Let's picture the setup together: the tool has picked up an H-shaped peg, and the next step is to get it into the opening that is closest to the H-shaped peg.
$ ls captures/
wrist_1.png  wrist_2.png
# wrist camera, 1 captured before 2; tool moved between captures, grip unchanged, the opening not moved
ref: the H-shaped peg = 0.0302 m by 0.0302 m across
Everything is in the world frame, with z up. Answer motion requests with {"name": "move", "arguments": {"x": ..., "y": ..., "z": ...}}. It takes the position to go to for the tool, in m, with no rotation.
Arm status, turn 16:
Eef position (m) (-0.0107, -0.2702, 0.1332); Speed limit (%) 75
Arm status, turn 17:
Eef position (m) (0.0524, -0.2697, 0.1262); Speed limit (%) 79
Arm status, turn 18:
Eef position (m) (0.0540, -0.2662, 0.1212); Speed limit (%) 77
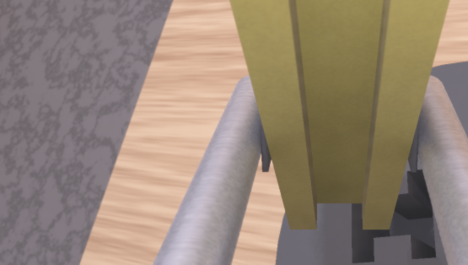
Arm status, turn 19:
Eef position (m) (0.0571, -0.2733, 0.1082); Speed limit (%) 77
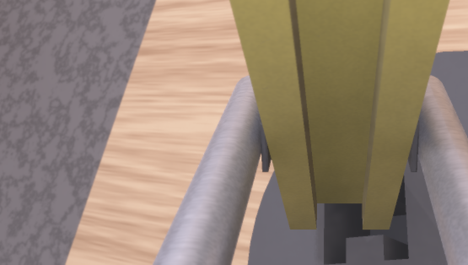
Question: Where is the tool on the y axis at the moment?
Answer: -0.2733
